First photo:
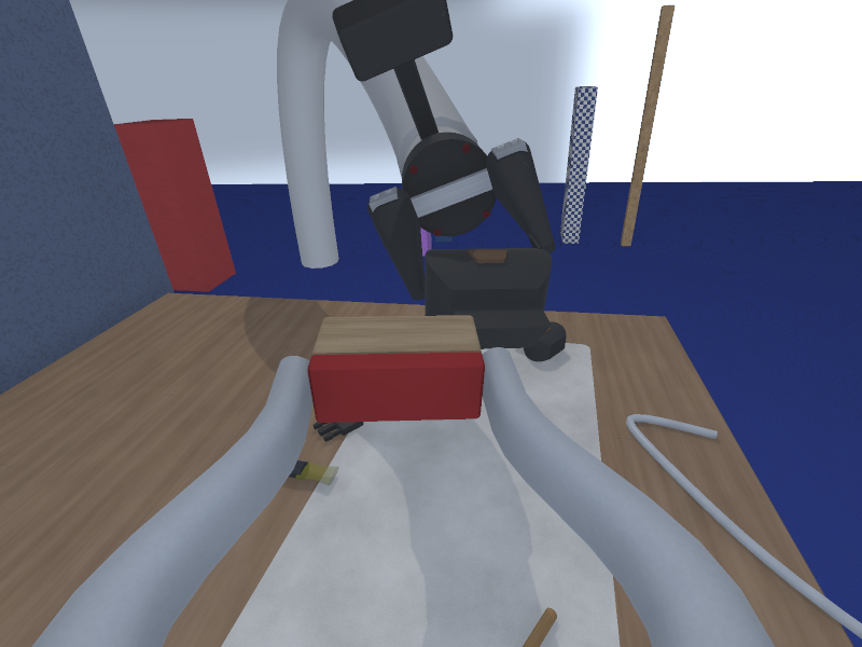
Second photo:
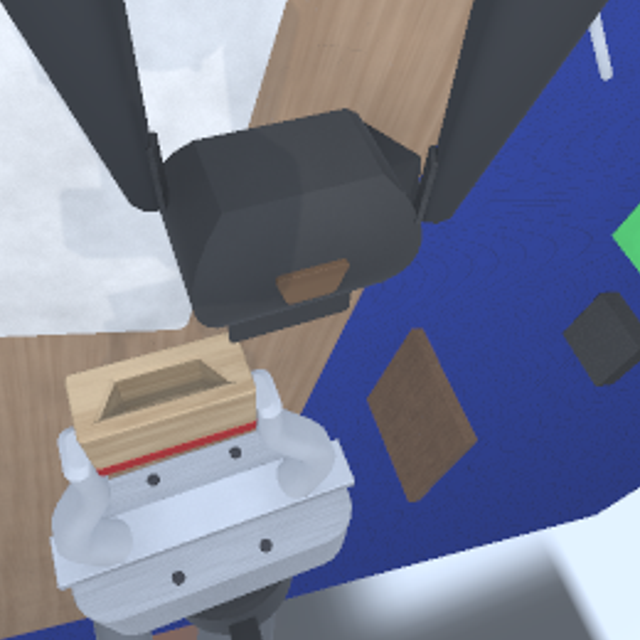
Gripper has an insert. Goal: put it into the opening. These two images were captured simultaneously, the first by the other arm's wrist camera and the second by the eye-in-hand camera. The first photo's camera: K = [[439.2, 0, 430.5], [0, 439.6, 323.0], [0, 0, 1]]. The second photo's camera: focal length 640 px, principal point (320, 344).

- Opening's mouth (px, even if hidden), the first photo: (399, 342)
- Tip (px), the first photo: (503, 338)
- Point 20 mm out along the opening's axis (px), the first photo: (400, 309)
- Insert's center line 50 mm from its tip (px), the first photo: (478, 272)
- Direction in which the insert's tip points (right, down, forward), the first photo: [0.07, 0.53, -0.85]
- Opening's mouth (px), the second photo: (161, 383)
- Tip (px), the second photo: (284, 314)
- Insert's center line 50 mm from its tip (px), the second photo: (287, 166)
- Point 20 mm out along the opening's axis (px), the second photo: (148, 341)
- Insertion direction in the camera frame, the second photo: [-0.08, 0.51, 0.86]
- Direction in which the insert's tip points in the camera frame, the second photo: [-0.06, 0.51, 0.86]
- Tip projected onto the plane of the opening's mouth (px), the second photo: (283, 331)
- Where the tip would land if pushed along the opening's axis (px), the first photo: (508, 353)
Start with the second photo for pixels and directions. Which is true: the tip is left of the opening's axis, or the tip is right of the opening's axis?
Right
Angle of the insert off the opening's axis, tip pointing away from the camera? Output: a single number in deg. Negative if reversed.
0
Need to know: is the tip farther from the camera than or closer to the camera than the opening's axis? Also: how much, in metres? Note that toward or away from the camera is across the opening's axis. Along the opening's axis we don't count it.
Farther, 0.0114 m
